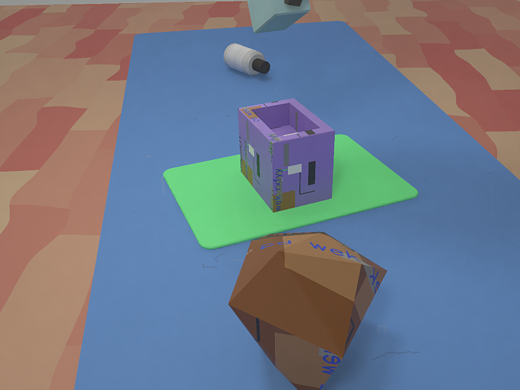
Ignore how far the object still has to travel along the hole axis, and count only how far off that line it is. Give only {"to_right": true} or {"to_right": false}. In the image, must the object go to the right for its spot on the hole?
{"to_right": true}
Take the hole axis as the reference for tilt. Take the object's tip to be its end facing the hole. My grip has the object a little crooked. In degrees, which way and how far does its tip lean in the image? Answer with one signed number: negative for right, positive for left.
-11°
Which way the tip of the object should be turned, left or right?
It should be turned to the left.
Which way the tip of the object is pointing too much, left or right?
It points too much to the right.
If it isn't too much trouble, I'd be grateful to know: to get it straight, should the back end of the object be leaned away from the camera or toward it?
Toward
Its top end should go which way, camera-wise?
Toward the camera.
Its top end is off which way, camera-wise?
Away from the camera.
